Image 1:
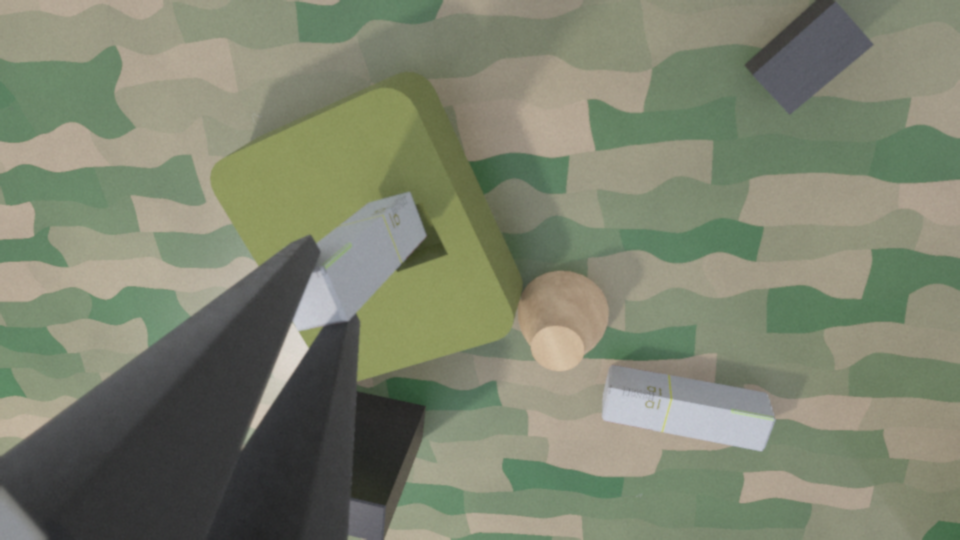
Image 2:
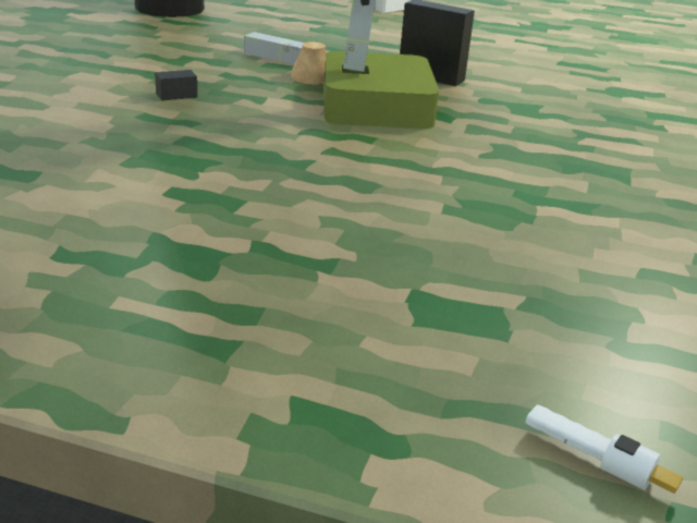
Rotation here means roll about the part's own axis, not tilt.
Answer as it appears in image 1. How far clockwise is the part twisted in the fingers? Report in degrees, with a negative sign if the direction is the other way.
5

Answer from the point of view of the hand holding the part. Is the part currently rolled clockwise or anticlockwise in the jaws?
clockwise

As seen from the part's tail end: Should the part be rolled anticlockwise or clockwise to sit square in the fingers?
anticlockwise
